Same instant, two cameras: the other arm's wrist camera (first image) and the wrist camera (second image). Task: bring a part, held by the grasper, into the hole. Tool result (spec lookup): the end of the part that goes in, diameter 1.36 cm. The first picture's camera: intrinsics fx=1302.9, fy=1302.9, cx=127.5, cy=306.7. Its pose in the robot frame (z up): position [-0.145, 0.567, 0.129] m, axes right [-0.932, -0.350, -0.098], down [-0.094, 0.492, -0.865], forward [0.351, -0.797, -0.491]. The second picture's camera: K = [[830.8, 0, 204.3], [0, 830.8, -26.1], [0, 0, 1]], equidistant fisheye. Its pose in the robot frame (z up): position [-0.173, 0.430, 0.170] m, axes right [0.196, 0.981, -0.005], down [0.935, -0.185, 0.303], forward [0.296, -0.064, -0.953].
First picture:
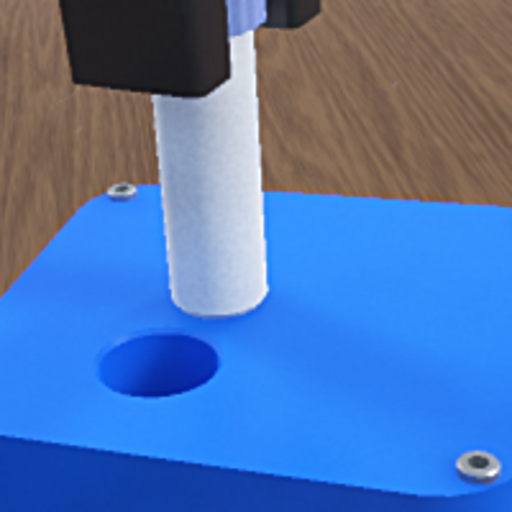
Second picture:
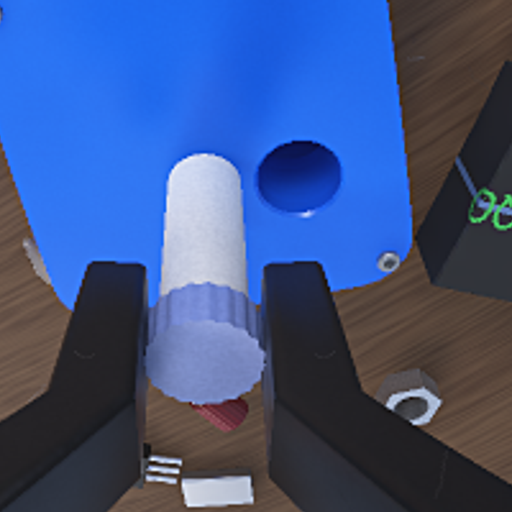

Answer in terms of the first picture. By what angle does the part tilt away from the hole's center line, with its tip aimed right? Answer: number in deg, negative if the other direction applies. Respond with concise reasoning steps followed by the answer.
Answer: Tip at [219, 297]
20 mm back along its center line: [209, 168]
If it were straight, that would be at [210, 168]
The difference has a component of 0.4 px left
At about 7.42 px/mm, that's 0.4 / 7.42 = 0.1 mm
Its back end leans asin(0.1 / 20) = 0° that way
So: 0

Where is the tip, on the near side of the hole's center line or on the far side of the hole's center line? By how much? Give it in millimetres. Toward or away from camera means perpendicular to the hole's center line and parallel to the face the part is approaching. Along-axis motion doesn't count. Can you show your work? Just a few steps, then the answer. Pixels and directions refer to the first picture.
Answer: The first picture: tip at [219, 297], hole at [158, 360]
The second picture: tip at [204, 182], hole at [299, 179]
Let g be the gap along the axis, d the offset away from the first picture's camera, and s the offset to the right in the first picture
s ≈ 9.2 mm
In the first picture it looks 8.2 mm out along the axis: 0.85 g + 0.53 d - 0.02 s = 8.2
In the second picture it looks -17.6 mm across the axis (right is positive): -0.94 d - 0.35 s = -17.6
Solving: g = 0.3 mm, d = 15.3 mm
So: 15.3 mm to the far side

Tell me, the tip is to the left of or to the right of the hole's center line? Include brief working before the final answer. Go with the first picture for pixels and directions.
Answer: Tip at [219, 297], hole at [158, 360]
Gap along the axis ≈ 0.2 mm
Pushed straight in, it lands at [219, 298]
Its miss has a component of 66.6 px right
Scale that way ≈ 7.27 px/mm
Offset = 66.6 / 7.27 = 9.2 mm
So: right

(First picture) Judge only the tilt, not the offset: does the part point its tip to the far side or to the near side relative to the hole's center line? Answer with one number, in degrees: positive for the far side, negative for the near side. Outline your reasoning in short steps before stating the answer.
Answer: Tip at [219, 297]
20 mm back along its center line: [209, 168]
If it were straight, that would be at [210, 168]
The difference has a component of 0.3 px to the near side
At about 3.0 px/mm, that's 0.3 / 3.0 = 0.1 mm
Its back end leans asin(0.1 / 20) = 0° that way
So: 0

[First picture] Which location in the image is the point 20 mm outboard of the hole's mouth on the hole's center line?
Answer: [144, 225]

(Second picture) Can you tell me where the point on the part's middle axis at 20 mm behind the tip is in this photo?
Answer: [204, 245]

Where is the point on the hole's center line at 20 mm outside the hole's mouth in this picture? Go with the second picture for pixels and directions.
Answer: [311, 241]

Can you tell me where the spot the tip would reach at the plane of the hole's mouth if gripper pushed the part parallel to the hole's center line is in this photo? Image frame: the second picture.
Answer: [204, 182]

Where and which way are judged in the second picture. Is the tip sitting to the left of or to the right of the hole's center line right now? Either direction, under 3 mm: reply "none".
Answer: left
